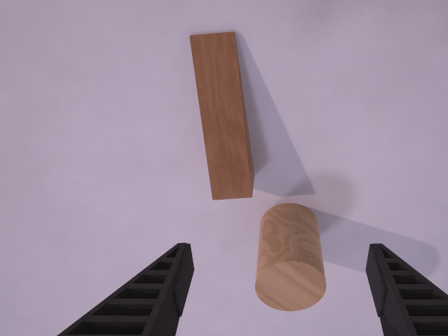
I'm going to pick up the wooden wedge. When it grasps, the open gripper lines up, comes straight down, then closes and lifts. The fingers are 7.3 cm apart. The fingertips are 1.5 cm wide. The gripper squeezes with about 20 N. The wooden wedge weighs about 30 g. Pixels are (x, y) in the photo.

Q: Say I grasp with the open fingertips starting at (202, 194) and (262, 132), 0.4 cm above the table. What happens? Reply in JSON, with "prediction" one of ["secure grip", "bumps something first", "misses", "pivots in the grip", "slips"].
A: {"prediction": "secure grip"}
